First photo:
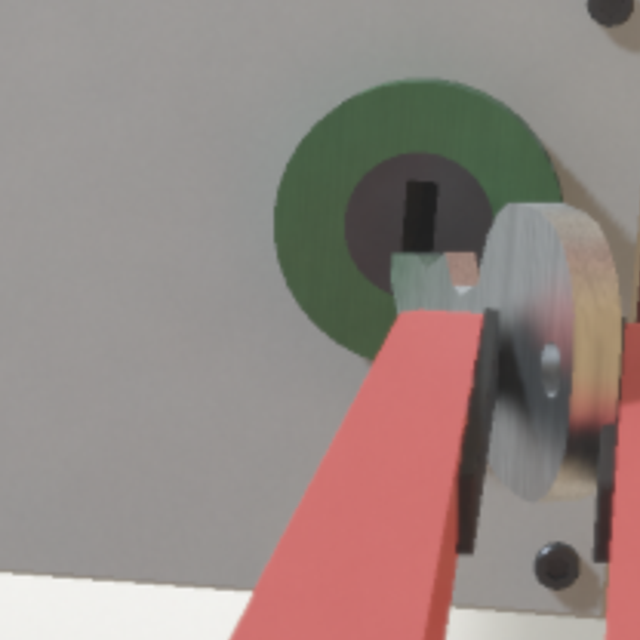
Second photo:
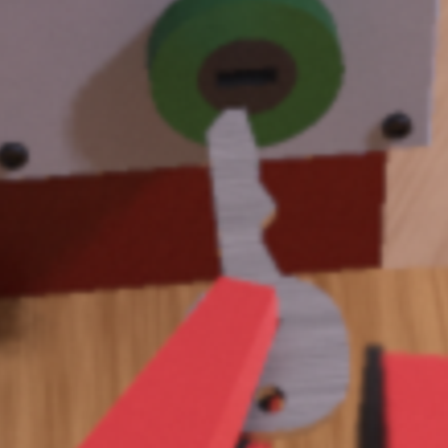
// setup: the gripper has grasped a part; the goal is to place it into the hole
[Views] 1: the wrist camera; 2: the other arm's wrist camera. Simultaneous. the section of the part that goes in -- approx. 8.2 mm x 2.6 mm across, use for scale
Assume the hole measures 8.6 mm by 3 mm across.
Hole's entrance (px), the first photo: (419, 226)
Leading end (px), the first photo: (405, 266)
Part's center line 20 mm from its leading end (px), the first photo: (473, 308)
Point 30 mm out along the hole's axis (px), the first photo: (392, 274)
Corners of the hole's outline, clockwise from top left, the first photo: (407, 179), (438, 182), (431, 272), (399, 269)
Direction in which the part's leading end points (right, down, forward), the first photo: [-0.41, -0.13, 0.90]
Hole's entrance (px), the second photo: (247, 77)
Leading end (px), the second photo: (235, 114)
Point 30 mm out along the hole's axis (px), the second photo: (274, 221)
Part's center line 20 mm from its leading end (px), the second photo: (250, 243)
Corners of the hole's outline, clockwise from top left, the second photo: (216, 71), (278, 66), (278, 83), (216, 87)
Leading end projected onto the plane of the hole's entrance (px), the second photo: (228, 76)
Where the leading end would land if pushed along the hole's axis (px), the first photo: (412, 253)
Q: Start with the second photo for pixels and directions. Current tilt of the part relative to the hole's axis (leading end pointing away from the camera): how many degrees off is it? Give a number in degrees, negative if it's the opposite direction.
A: -21
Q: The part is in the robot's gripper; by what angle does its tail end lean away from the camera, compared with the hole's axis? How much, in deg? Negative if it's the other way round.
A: 21
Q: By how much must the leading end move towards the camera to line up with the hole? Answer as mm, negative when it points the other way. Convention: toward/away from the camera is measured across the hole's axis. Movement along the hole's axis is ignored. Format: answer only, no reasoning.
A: -0.8
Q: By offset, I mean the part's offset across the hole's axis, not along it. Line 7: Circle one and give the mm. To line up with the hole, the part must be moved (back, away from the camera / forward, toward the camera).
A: Back, away from the camera, 0.8 mm
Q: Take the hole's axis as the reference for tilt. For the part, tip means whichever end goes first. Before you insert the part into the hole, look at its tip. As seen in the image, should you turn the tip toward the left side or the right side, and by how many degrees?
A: The left side, 3 degrees
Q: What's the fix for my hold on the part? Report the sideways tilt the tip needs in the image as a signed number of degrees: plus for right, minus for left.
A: -3°
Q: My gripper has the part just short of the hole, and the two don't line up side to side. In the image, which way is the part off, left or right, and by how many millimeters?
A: Left, 2.6 mm
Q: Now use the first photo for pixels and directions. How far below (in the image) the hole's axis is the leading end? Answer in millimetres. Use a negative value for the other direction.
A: 2.6
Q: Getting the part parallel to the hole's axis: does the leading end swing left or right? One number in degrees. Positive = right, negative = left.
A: 21
